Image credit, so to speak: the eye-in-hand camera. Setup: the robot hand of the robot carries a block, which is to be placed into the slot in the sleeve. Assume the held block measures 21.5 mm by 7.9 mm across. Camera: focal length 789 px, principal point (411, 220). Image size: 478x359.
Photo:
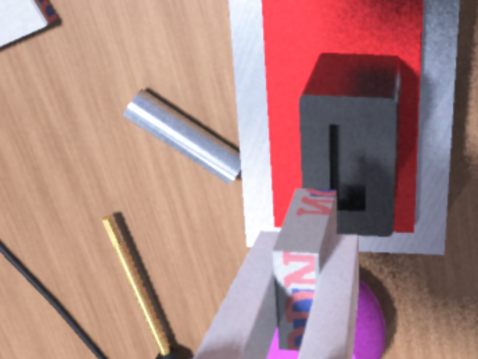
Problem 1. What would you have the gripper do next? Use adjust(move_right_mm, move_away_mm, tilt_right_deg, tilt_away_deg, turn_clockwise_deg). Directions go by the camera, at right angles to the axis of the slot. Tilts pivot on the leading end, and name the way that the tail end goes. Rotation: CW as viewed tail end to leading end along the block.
adjust(2.9, -2.1, 1, -2, 0)
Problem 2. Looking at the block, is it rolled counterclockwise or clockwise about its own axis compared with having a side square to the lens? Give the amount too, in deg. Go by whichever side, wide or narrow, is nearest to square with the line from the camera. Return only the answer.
15.3 deg counterclockwise
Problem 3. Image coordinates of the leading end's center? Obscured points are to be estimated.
(318, 234)
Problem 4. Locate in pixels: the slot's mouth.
(347, 169)
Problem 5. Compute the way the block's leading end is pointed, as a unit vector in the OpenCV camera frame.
[0.05, -0.50, 0.87]
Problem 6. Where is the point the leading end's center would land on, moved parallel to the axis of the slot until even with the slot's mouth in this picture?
(334, 173)
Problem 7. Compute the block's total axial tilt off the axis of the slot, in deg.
2.4
